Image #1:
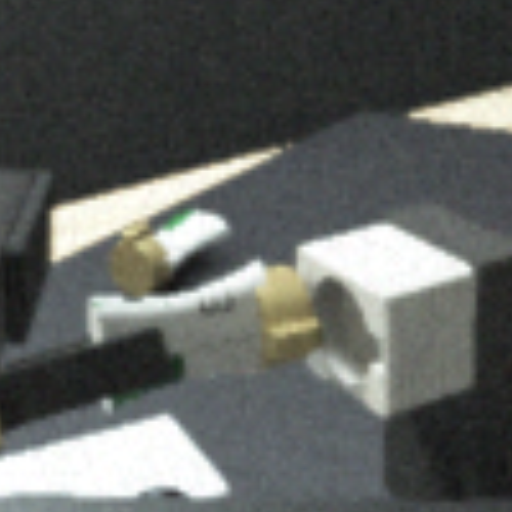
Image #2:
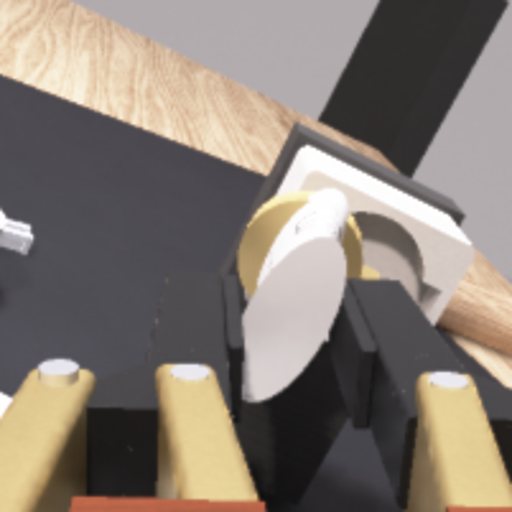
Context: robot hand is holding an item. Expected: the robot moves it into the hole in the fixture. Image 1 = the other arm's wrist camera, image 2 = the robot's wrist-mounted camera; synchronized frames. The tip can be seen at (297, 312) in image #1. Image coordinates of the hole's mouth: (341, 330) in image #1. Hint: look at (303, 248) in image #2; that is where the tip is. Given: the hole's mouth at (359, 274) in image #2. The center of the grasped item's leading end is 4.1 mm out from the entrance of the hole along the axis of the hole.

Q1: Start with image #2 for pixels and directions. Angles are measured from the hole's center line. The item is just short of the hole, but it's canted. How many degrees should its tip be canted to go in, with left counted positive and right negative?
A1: +5°

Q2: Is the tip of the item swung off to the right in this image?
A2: Yes.

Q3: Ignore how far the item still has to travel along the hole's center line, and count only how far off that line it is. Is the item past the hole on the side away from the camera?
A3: No

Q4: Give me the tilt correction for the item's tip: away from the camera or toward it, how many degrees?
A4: Toward the camera, 5°

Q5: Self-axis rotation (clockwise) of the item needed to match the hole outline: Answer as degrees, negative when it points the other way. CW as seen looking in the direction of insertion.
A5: -1
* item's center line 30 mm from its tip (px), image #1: (180, 338)
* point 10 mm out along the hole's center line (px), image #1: (304, 341)
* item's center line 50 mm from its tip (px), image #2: (286, 320)
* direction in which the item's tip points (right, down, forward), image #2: [0.11, -0.30, 0.95]
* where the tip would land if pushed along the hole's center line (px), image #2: (301, 243)
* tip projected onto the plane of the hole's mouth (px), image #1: (311, 308)
